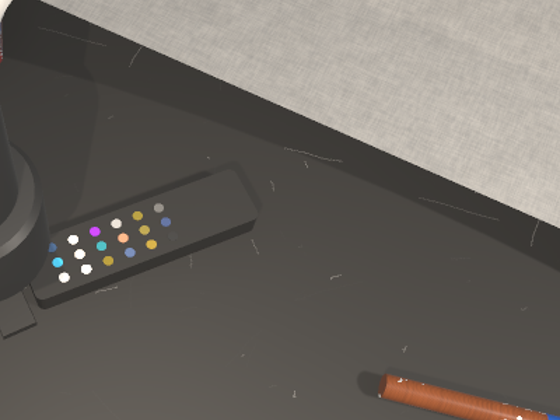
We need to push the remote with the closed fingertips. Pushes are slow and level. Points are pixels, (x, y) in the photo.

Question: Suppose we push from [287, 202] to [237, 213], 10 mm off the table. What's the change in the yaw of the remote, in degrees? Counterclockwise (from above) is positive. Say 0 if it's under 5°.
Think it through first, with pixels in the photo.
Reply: In the photo, it goes mostly left.
The center of mass is at [138, 237].
The push's line passes through the center of mass.
Pushing left, through the center of mass, slides it with almost no turn.
Answer: 0
